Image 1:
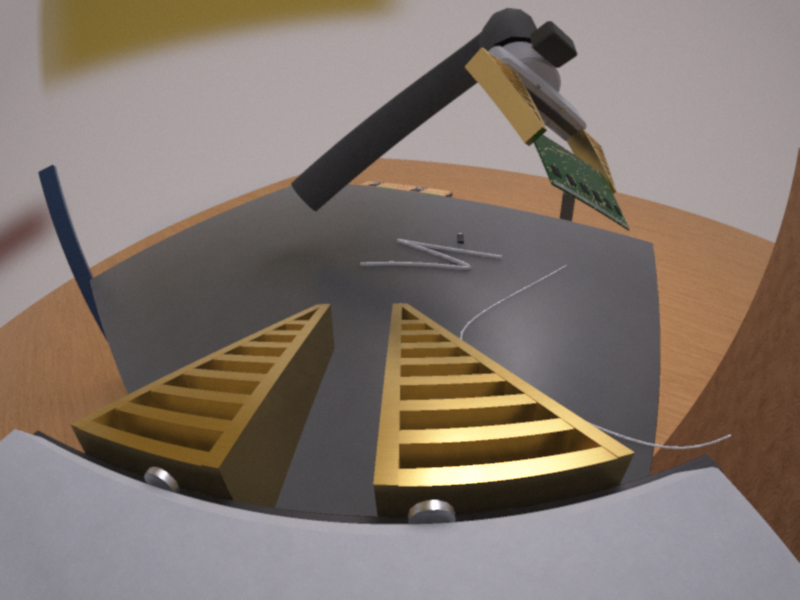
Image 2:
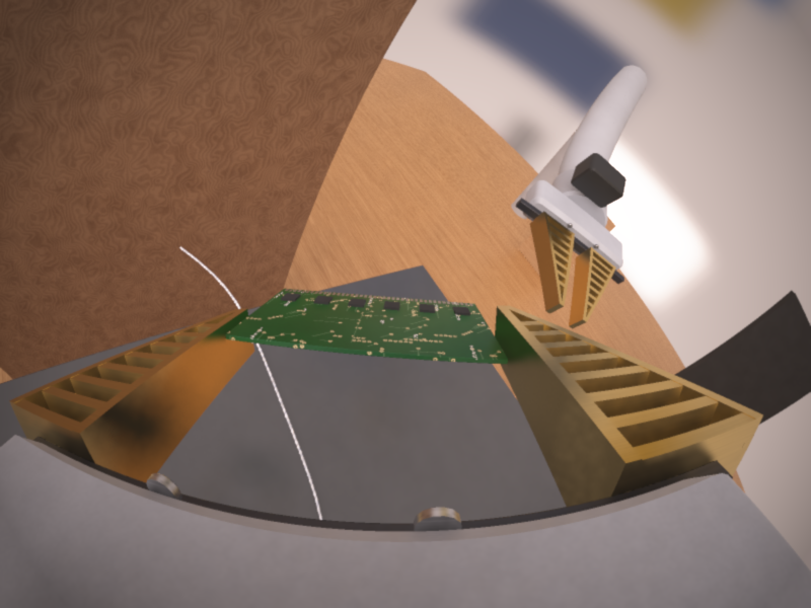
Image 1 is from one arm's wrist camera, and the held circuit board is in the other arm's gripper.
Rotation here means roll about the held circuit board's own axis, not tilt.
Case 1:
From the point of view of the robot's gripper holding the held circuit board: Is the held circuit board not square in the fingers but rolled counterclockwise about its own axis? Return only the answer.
no
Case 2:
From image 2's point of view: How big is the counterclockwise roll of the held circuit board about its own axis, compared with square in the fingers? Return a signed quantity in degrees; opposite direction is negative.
-6
